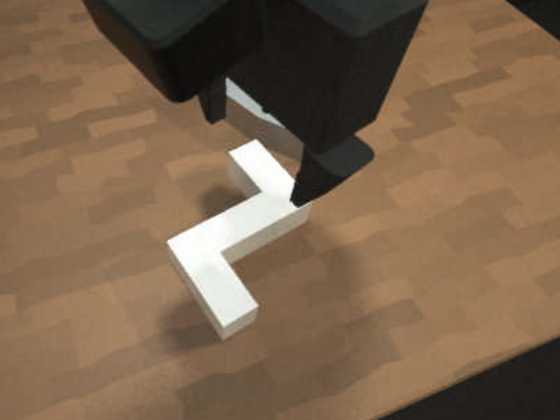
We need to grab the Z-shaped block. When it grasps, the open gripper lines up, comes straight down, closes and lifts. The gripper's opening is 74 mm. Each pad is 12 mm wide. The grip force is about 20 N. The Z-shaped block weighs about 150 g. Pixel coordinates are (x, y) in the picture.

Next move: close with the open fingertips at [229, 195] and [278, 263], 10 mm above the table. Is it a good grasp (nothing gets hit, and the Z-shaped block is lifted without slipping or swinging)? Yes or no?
Yes
